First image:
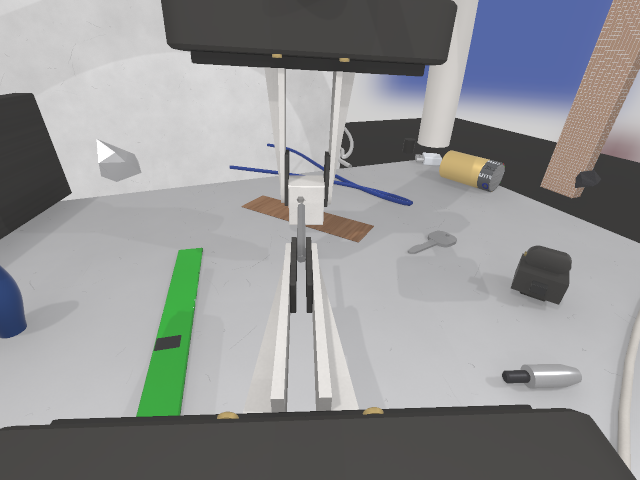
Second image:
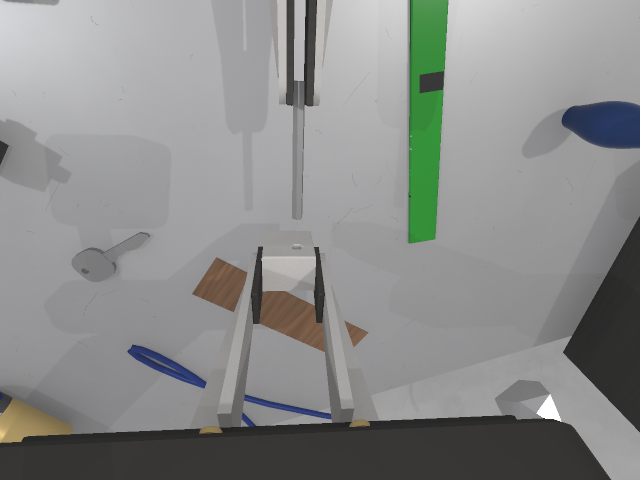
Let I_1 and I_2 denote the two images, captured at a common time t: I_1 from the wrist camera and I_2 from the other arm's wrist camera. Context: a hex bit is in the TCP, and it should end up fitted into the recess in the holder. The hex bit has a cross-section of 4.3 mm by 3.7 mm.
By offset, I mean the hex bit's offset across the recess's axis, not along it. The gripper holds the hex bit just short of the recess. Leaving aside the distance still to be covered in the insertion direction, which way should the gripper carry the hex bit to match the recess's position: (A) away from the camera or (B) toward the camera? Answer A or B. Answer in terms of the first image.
A

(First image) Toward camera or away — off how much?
4.1 mm toward the camera.
